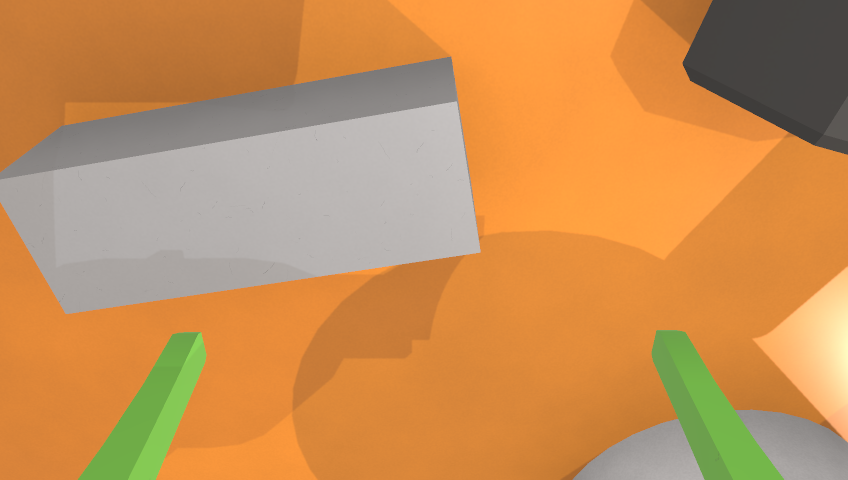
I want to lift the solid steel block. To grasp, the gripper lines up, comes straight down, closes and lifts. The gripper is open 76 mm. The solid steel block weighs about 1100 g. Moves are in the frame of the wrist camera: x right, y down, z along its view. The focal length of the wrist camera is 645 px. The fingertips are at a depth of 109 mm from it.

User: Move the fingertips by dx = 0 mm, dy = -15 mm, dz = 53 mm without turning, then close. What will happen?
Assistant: A finger hits the solid steel block on the way in.

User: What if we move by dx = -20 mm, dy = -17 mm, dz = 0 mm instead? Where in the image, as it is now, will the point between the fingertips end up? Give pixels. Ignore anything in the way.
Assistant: (311, 244)

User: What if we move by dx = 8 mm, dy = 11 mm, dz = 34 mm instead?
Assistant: (463, 368)
